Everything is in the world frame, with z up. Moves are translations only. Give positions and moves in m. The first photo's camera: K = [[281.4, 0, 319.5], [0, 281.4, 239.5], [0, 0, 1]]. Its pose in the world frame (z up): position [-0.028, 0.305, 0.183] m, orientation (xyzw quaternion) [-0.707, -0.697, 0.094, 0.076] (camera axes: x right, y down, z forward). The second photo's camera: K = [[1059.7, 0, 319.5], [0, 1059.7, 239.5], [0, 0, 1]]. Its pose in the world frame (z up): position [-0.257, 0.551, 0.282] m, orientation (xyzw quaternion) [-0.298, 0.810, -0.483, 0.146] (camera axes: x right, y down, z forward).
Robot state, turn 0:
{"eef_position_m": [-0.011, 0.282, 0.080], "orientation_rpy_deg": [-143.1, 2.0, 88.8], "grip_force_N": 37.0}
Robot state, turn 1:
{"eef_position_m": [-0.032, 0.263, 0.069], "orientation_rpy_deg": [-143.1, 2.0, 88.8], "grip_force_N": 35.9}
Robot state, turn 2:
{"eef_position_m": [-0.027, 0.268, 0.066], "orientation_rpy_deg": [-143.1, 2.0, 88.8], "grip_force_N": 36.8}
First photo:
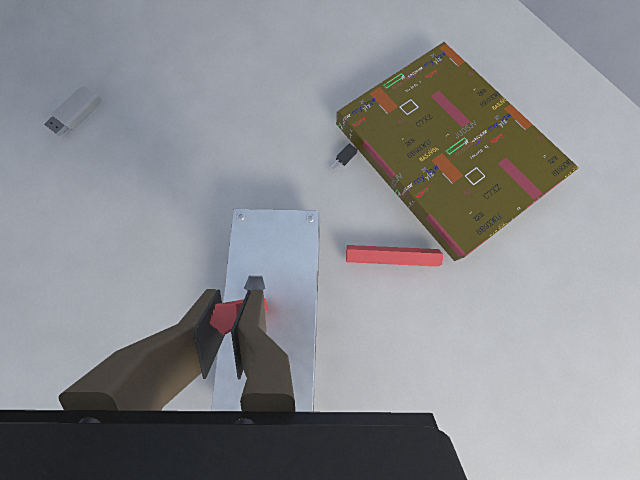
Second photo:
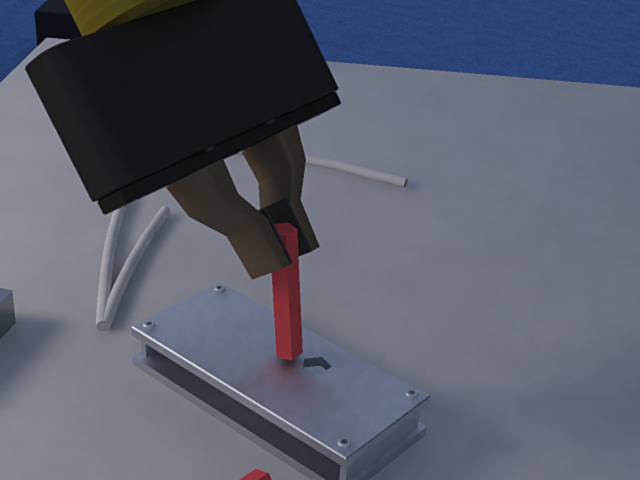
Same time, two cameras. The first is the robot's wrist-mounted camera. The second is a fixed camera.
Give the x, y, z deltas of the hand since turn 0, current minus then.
[-0.016, -0.014, -0.014]
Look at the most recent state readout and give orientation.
[-143.1, 2.0, 88.8]
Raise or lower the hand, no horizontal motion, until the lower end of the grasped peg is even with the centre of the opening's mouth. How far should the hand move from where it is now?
[0.000, 0.000, -0.002]
